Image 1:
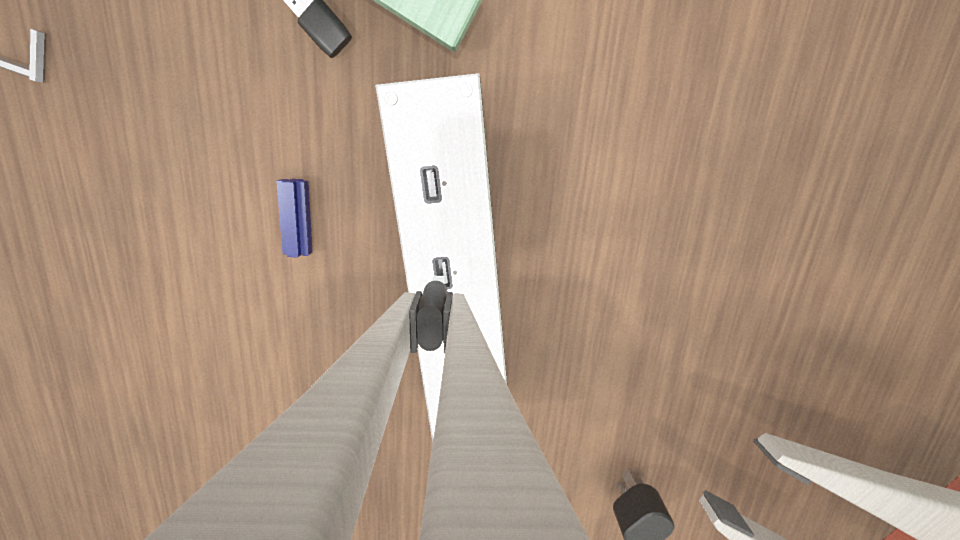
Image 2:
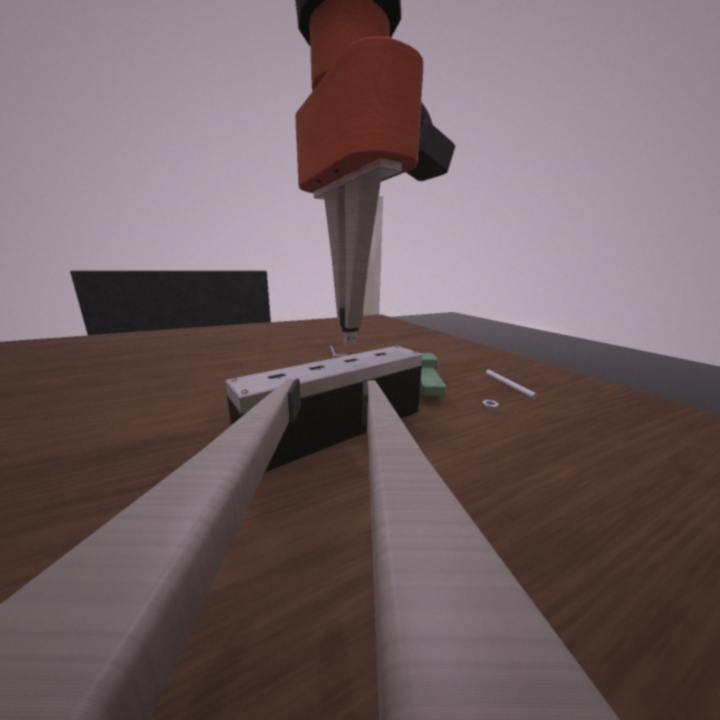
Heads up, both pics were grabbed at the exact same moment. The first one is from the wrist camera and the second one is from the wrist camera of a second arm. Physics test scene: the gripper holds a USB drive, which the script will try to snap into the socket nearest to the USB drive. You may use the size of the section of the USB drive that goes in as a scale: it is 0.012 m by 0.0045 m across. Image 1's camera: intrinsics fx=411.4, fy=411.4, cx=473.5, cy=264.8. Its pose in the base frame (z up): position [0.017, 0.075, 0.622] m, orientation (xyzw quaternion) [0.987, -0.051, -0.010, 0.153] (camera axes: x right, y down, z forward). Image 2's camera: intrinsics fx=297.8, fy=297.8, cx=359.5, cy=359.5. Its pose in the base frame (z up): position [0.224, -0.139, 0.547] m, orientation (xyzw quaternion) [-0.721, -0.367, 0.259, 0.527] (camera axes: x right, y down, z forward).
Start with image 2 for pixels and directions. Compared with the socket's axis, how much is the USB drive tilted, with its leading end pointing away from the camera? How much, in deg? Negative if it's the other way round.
0

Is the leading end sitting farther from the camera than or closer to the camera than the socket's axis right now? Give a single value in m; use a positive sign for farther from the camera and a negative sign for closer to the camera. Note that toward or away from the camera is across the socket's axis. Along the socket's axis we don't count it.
0.000

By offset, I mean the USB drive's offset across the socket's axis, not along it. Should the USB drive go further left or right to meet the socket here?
right

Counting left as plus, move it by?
-1 mm
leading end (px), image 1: (438, 290)
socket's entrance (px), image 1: (442, 273)
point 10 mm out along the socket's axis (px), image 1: (440, 281)
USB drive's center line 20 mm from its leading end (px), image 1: (433, 311)
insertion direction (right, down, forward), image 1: [0.00, -0.30, 0.95]
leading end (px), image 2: (350, 343)
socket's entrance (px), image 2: (351, 360)
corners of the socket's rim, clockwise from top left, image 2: (344, 360), (354, 358), (357, 360), (347, 362)
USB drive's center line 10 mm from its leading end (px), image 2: (350, 333)
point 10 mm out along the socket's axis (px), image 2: (351, 350)
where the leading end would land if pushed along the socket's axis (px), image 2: (350, 360)
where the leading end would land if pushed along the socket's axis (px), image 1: (442, 275)

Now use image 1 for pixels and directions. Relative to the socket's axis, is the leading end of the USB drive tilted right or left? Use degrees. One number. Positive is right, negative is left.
0
